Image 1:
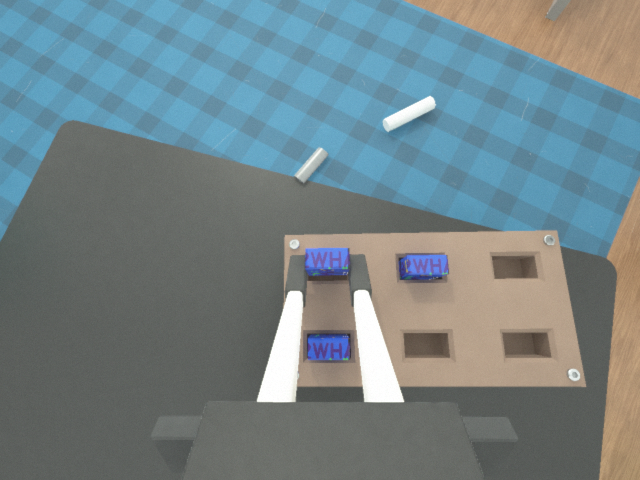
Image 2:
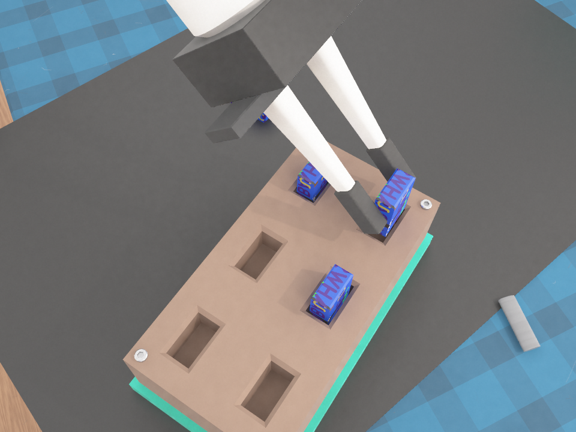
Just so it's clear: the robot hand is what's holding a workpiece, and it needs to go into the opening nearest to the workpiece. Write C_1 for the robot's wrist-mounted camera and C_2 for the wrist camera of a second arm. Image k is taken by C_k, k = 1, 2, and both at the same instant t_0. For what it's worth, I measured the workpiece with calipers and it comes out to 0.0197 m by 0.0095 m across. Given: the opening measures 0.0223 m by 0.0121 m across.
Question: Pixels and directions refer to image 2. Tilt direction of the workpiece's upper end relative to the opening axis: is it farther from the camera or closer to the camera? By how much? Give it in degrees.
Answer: Closer, 0.1°

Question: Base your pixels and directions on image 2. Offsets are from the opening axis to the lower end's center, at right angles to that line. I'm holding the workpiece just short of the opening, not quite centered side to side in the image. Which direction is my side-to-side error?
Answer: Rightward.

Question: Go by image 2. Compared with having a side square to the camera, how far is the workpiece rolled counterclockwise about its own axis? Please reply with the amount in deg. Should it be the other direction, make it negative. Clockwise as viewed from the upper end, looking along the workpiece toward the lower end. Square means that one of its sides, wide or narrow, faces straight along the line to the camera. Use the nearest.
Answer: -13.9

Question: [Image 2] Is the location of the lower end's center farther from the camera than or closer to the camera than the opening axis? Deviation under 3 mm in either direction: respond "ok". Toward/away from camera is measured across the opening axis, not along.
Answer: ok
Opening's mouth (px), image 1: (327, 269)
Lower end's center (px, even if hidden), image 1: (327, 266)
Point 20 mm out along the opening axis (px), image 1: (327, 263)
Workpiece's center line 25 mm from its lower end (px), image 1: (327, 259)
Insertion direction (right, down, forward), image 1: [0.04, 0.22, 0.97]
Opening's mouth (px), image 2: (383, 217)
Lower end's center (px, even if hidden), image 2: (386, 217)
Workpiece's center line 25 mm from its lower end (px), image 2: (395, 190)
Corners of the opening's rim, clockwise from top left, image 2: (384, 195), (405, 207), (383, 241), (361, 228)
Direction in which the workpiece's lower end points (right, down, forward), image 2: [-0.03, 0.50, 0.87]
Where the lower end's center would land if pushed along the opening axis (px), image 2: (386, 219)
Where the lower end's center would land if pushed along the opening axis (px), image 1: (327, 266)
